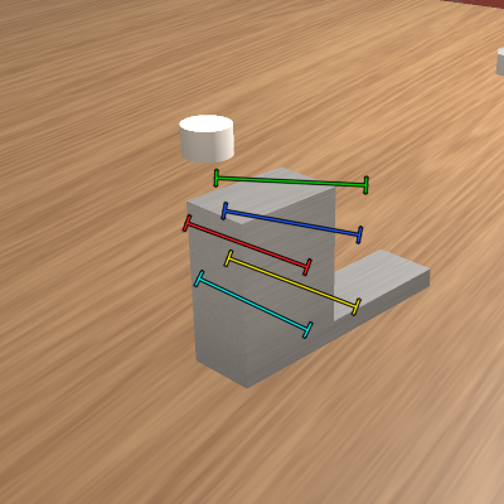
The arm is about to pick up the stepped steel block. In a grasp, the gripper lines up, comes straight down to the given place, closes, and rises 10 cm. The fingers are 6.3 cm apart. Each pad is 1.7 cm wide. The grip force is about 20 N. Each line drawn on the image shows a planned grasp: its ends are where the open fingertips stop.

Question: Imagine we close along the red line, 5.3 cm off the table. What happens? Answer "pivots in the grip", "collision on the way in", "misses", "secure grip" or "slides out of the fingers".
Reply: secure grip
